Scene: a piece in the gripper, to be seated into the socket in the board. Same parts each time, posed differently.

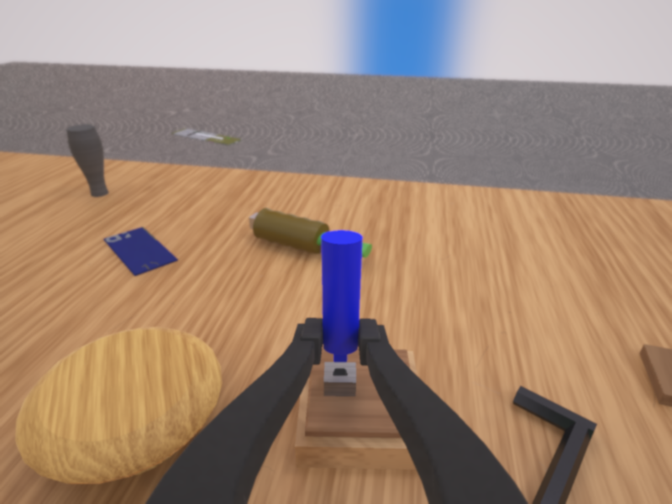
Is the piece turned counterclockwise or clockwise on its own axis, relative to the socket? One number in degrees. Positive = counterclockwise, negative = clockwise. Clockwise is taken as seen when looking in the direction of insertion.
0.0

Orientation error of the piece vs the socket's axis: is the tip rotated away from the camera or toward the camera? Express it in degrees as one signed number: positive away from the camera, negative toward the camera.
0.0

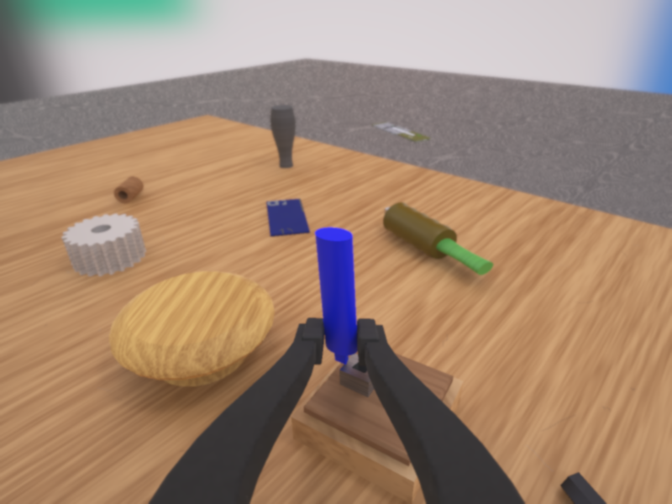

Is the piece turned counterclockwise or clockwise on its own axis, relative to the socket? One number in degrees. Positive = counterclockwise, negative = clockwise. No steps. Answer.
-0.8

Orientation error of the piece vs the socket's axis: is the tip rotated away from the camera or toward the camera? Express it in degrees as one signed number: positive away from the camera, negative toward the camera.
-1.7

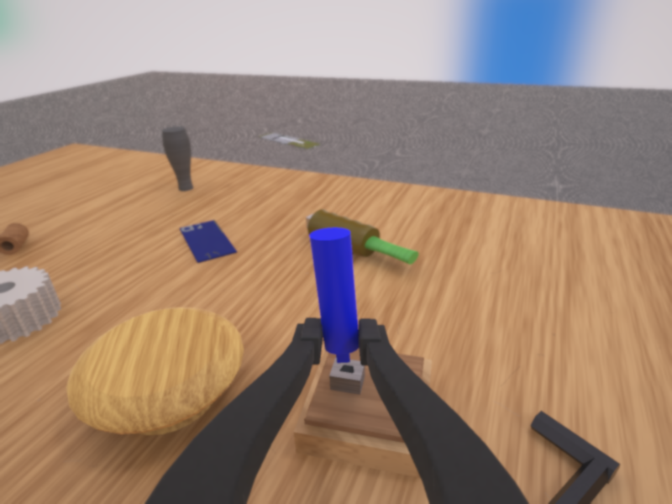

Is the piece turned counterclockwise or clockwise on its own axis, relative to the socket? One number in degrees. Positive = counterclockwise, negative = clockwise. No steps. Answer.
12.7

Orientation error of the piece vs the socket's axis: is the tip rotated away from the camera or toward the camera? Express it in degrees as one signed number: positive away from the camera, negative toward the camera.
-1.8

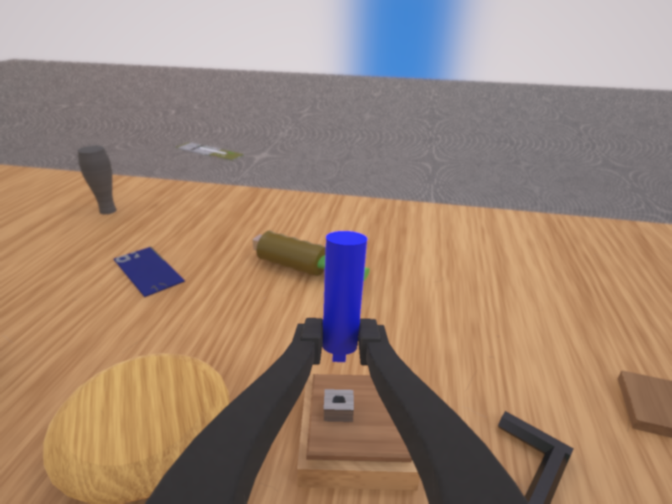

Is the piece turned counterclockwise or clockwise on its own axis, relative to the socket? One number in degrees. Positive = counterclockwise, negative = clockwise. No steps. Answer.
0.1

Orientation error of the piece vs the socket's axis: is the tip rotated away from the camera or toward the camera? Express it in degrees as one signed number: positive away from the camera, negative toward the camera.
0.3

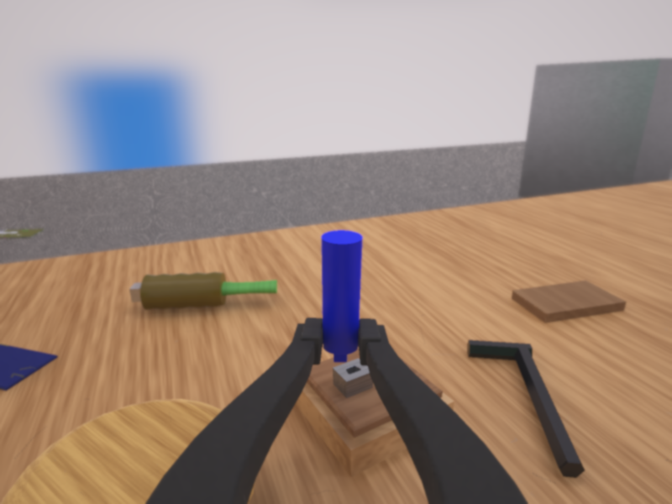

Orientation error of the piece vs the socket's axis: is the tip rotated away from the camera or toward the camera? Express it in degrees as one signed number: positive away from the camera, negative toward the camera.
10.2

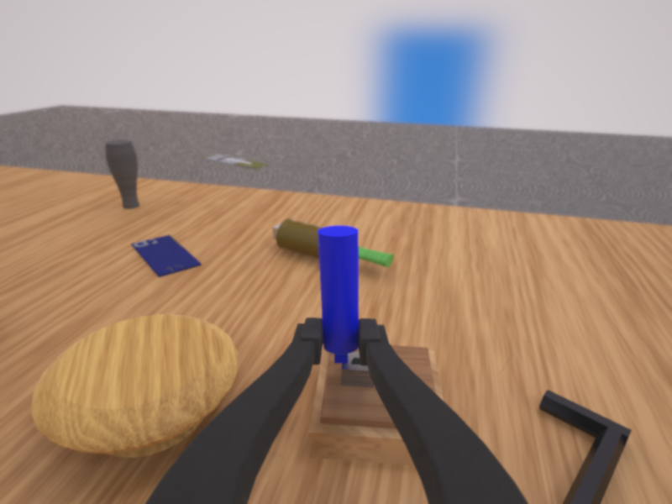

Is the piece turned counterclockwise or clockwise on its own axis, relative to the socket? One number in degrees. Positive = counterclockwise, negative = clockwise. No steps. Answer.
2.8

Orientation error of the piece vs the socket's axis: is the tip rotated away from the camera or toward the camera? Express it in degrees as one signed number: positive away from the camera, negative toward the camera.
0.6

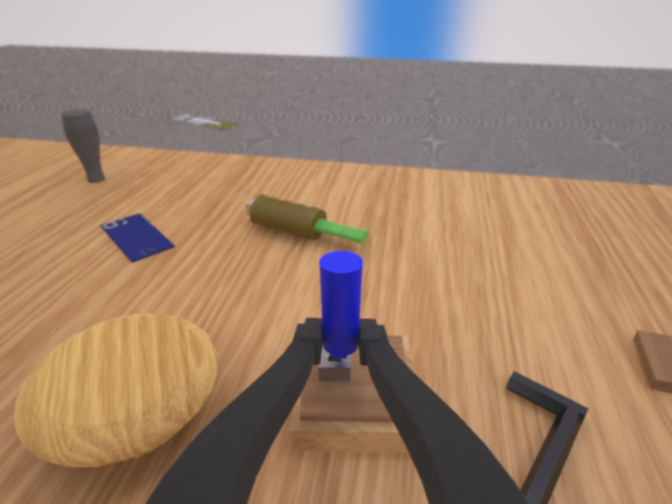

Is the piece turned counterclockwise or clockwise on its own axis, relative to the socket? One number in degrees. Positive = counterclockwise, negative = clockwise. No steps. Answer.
0.0

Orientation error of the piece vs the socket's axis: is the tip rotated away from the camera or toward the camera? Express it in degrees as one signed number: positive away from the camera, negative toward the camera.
13.3

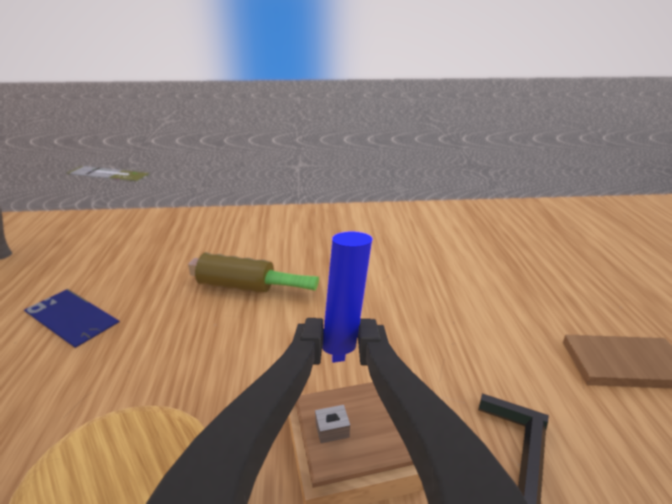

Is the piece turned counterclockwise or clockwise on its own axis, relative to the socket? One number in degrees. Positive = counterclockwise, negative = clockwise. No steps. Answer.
1.9

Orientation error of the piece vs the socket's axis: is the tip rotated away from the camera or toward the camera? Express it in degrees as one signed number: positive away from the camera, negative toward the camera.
1.2
